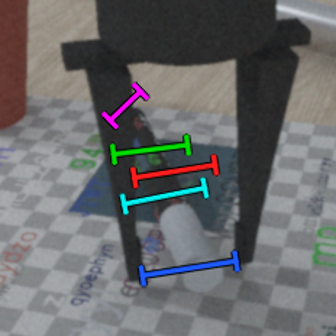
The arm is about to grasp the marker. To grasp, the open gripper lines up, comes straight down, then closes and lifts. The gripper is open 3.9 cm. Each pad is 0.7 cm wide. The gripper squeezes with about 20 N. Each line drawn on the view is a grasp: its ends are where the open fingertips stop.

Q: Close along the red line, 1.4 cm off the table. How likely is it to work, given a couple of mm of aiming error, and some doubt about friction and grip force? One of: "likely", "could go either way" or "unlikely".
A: unlikely
